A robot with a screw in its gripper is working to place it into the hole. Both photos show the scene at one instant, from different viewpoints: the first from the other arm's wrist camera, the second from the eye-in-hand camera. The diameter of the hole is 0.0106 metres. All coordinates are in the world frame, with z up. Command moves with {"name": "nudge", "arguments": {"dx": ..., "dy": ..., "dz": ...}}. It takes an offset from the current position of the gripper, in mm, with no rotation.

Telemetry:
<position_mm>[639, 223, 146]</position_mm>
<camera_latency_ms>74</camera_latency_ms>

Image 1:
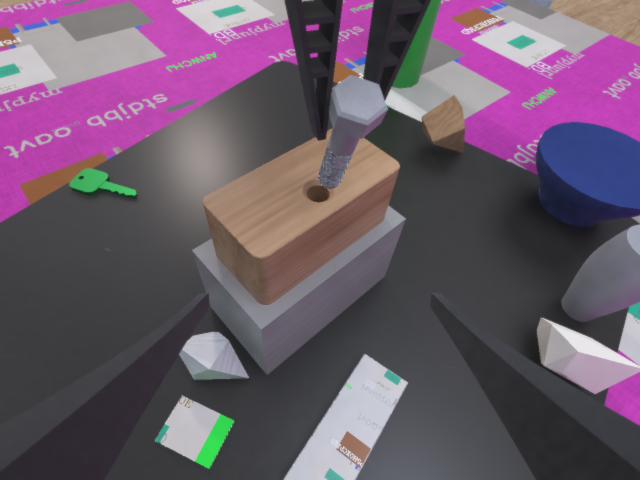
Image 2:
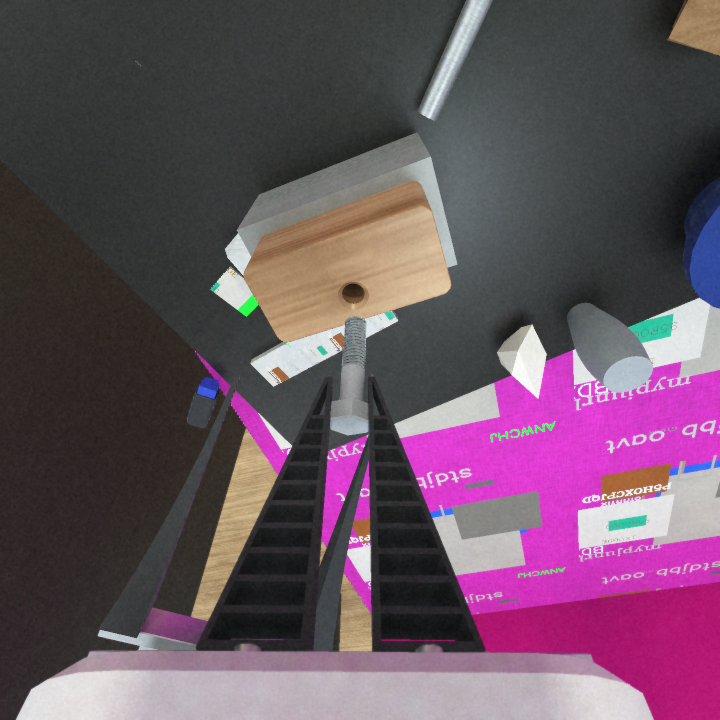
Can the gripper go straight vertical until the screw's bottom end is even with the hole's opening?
{"name": "nudge", "arguments": {"dx": 0, "dy": 0, "dz": -13}}
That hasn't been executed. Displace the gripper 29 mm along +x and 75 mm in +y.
{"name": "nudge", "arguments": {"dx": 29, "dy": 75, "dz": 0}}
